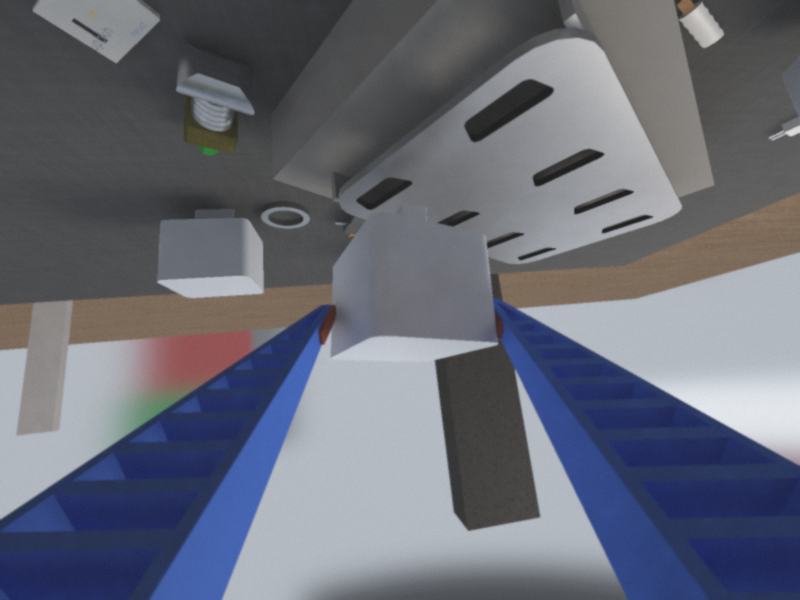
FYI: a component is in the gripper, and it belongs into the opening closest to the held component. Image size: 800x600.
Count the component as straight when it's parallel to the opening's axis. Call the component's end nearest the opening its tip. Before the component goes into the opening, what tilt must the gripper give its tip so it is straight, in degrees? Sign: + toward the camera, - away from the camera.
+4.7°
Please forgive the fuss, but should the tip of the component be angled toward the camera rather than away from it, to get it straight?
Yes
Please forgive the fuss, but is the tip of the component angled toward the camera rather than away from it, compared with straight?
No
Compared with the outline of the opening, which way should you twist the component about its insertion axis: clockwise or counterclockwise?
Twist it clockwise.
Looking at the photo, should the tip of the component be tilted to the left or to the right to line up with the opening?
To the left.
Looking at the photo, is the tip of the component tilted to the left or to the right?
To the right.
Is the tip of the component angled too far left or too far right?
Too far right
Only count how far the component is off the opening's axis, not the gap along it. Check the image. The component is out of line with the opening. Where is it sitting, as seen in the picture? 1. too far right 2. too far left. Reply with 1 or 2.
1
